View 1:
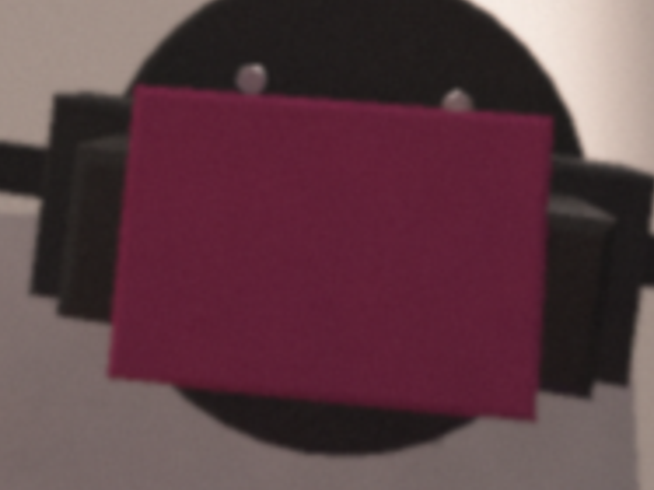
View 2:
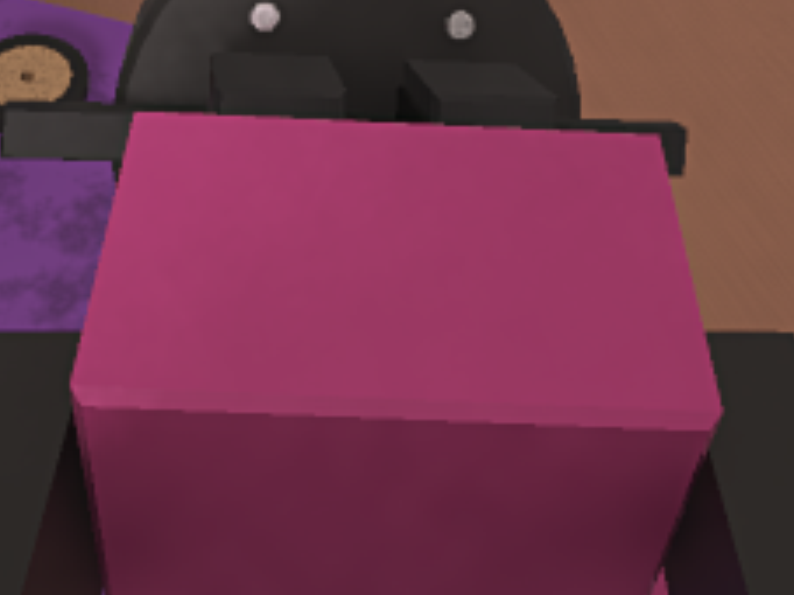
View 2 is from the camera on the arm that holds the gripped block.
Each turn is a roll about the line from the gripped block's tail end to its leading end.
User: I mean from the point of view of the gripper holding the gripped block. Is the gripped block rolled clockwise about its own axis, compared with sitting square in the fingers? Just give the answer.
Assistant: yes
